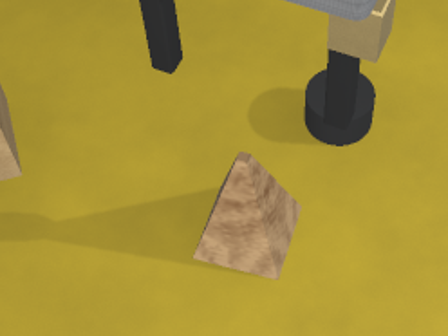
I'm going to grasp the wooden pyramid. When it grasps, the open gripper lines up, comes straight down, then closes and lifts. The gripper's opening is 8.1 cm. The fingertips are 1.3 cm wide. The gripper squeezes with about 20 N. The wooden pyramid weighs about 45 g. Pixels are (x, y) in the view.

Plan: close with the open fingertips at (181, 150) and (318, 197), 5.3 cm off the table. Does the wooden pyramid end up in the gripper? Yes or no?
Yes
